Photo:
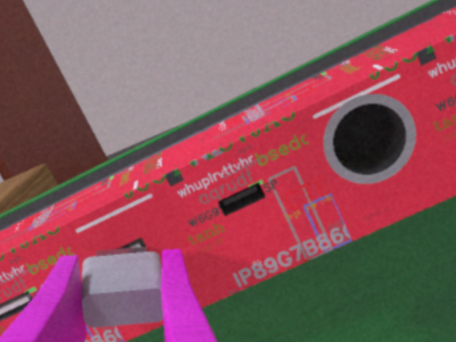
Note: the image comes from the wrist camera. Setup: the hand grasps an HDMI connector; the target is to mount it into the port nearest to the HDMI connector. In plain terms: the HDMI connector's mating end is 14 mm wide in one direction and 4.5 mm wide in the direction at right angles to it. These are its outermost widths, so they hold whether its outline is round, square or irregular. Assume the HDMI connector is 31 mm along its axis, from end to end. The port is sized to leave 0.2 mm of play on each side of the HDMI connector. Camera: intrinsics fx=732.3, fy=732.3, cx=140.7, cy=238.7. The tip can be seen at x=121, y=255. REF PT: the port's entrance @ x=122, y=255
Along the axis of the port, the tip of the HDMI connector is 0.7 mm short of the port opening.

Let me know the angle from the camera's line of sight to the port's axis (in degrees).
21 degrees

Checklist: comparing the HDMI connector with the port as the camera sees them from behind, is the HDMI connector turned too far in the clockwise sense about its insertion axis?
Yes

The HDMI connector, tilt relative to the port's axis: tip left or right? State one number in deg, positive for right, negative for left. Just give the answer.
-5

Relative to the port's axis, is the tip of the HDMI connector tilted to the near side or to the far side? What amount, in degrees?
near side, 3 degrees

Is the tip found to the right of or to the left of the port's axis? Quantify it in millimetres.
left, 0.1 mm

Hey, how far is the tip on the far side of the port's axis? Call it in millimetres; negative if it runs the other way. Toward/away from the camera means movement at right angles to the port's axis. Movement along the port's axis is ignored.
-0.1

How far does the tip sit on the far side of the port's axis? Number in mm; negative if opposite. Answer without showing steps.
-0.1
